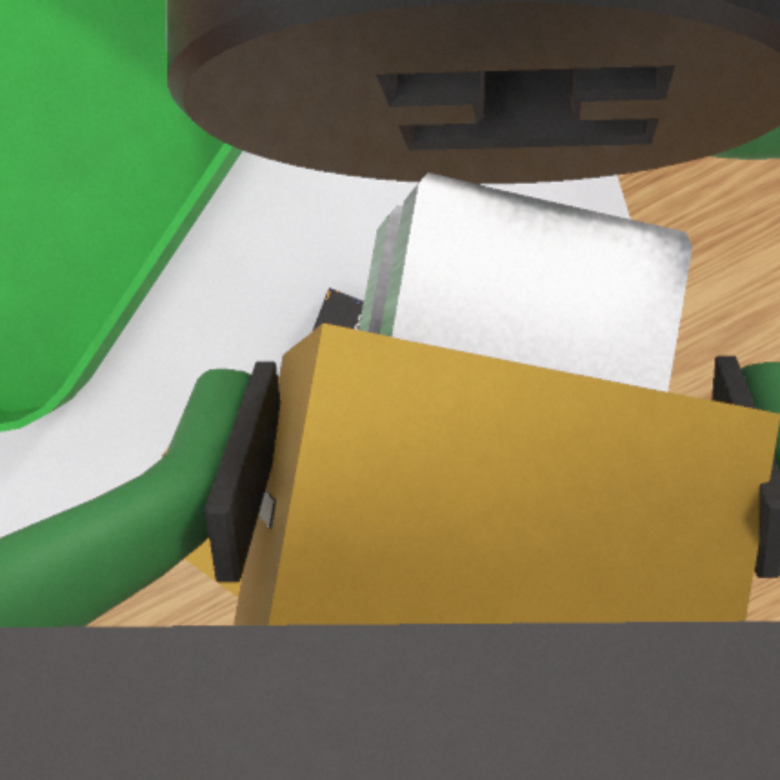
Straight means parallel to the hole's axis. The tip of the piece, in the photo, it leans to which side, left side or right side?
right
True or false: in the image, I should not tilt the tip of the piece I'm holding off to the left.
False
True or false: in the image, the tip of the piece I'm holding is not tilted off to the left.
True
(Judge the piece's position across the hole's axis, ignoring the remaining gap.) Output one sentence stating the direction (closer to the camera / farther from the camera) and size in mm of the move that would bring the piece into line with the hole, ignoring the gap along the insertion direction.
Move it 6 mm farther from the camera.
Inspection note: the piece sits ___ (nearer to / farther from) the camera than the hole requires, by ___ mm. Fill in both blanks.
Nearer to, 6 mm
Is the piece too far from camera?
No
